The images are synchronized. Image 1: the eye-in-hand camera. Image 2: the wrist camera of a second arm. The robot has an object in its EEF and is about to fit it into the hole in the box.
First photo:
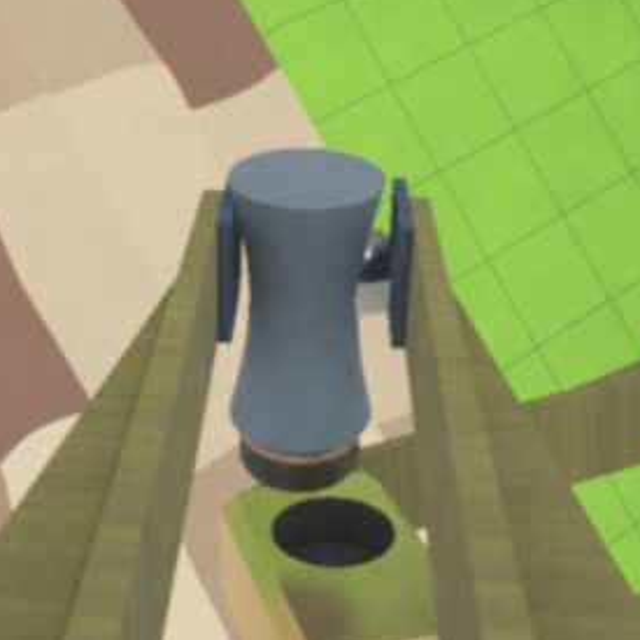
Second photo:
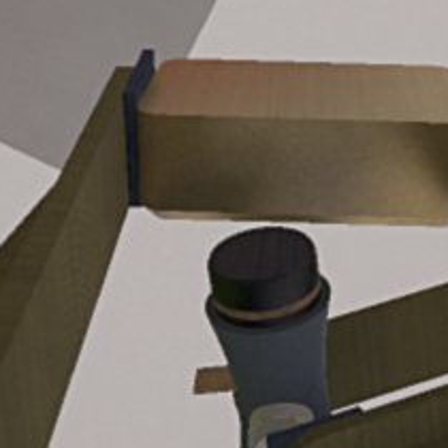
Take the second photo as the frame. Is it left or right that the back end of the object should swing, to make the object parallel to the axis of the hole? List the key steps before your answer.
Tip at (261, 251)
30 mm back along its center line: (284, 408)
If it were straight, that would be at (258, 414)
The difference has a component of 25.8 px right
At about 5.99 px/mm, that's 25.8 / 5.99 = 4.3 mm
Its back end leans asin(4.3 / 30) = 8° that way, so its tip points left
Answer: Left
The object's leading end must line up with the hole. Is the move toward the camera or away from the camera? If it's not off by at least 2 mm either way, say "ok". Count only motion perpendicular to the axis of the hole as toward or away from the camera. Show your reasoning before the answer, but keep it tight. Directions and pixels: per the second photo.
The second photo: tip at (261, 251), hole at (266, 189)
The first photo: tip at (299, 455), hole at (333, 530)
Let g be the gap along the axis, d the offset away from the second photo's camera, and s the offset to the right in the second photo
s ≈ -0.7 mm
In the second photo it looks 9.6 mm out along the axis: 0.92 g - 0.4 d = 9.6
In the first photo it looks -5.4 mm across the axis (right is positive): -0.95 d + 0.31 s = -5.4
Solving: g = 12.8 mm, d = 5.5 mm
Answer: Toward
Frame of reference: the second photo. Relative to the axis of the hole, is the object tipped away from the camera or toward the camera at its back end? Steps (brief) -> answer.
Tip at (261, 251)
30 mm back along its center line: (284, 408)
If it were straight, that would be at (258, 414)
The difference has a component of 4.1 px away from the camera
At about 3.69 px/mm, that's 4.1 / 3.69 = 1.1 mm
Its back end leans asin(1.1 / 30) = 2° that way, so its tip points toward the camera
Answer: Away
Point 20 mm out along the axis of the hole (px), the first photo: (337, 409)
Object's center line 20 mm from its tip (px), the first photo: (302, 338)
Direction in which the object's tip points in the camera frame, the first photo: [-0.03, 0.91, 0.41]
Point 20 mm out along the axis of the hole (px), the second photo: (264, 309)
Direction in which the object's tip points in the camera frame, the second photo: [-0.11, -0.94, -0.33]
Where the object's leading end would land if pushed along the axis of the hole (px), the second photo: (262, 175)
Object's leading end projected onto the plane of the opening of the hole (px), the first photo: (297, 532)
